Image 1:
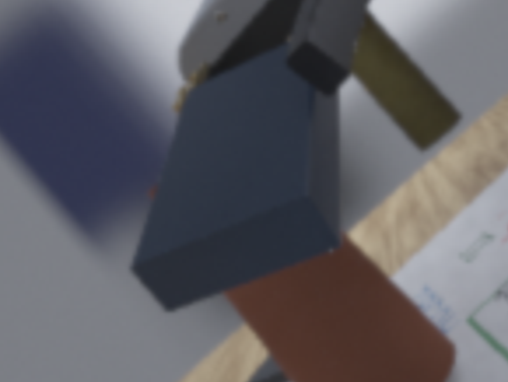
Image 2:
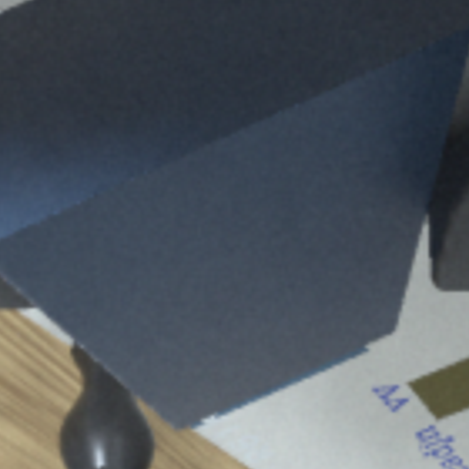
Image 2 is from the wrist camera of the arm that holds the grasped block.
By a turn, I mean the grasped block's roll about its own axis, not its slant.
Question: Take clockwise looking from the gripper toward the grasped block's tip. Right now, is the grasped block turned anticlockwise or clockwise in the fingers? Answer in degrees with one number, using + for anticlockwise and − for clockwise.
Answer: +22

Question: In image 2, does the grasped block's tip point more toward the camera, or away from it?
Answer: away

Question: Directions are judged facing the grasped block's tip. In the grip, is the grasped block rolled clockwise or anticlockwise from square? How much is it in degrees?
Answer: clockwise, 22 degrees

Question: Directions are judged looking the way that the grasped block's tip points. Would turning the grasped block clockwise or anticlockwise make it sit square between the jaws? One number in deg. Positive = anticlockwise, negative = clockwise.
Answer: -22

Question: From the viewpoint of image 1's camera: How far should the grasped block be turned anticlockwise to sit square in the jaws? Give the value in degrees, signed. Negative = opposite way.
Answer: +22
